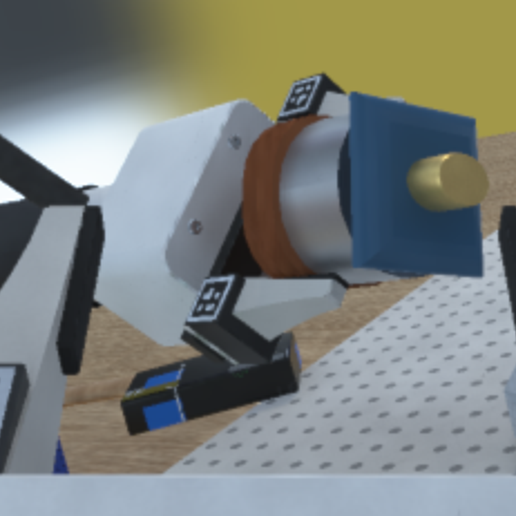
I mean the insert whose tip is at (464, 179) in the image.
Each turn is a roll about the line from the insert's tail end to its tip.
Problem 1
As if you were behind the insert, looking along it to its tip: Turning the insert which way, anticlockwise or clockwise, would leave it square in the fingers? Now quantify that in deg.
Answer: 28 degrees anticlockwise
